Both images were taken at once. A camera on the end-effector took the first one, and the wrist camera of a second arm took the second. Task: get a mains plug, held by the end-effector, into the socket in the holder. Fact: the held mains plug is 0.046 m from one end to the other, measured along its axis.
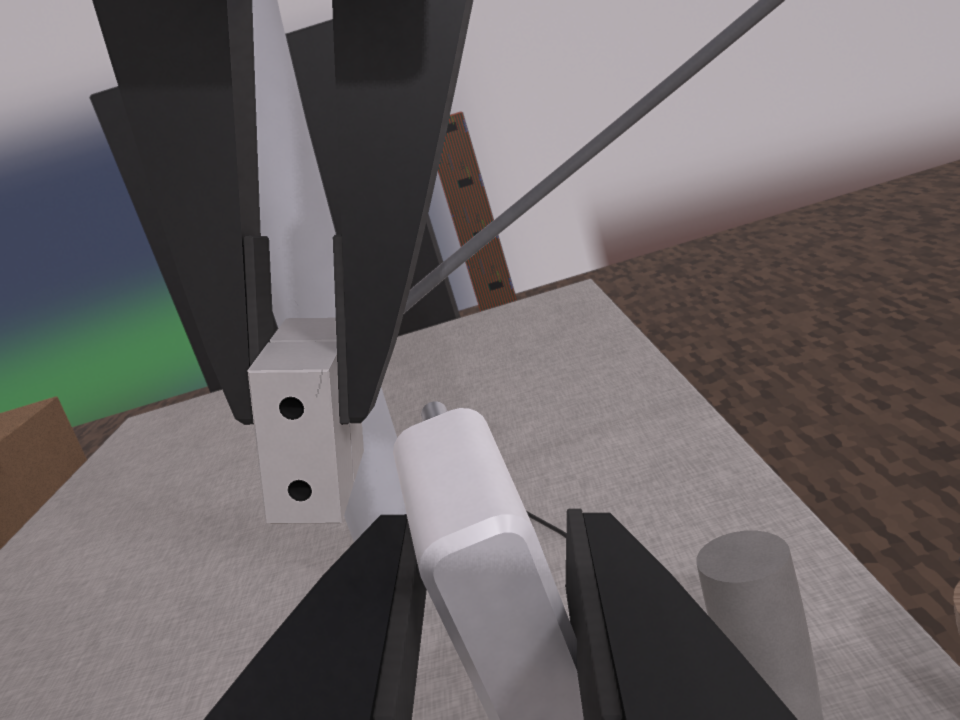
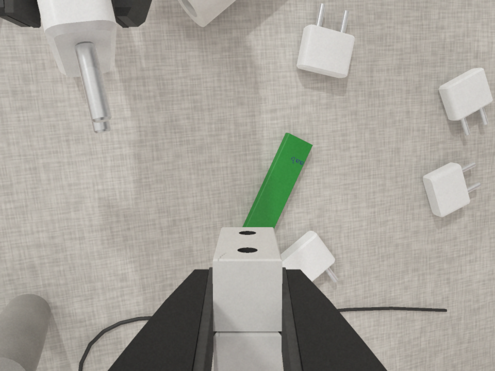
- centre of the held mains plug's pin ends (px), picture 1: (452, 457)
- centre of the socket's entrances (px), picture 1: (295, 450)
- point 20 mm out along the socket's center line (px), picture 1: (273, 497)
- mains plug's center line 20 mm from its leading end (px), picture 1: (476, 525)
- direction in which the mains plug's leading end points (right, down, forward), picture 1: [-0.20, -0.40, 0.89]
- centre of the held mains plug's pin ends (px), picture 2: (102, 127)
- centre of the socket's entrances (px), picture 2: (247, 240)
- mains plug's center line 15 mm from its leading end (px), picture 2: (88, 64)
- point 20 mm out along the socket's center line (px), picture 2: (247, 168)
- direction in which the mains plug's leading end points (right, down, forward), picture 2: [0.21, 0.98, 0.05]
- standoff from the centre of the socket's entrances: 31.0 mm
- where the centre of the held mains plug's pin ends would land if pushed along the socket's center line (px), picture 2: (107, 254)
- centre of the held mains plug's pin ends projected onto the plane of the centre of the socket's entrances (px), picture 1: (459, 388)

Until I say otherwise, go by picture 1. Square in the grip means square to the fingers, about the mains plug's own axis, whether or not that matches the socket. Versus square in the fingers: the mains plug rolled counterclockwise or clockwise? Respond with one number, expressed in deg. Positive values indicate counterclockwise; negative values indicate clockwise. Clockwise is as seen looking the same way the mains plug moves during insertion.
18

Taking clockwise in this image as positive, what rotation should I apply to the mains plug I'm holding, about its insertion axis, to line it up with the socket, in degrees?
+18°

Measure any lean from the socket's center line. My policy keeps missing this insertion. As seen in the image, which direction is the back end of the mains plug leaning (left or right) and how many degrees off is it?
Right, 13 degrees

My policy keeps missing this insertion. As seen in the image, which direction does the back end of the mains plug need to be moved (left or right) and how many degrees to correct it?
Left, 13 degrees

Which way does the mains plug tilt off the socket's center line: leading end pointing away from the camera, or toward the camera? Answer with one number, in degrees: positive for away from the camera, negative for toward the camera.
0

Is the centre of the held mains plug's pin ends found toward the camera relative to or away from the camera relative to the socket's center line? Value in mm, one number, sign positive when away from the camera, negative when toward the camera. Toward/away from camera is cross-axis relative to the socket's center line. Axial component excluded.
-23.6

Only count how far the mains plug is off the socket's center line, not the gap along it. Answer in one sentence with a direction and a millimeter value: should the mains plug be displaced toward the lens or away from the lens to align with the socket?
It should be displaced 23.6 mm away from the lens.

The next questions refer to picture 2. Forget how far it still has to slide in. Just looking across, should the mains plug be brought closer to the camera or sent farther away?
farther away
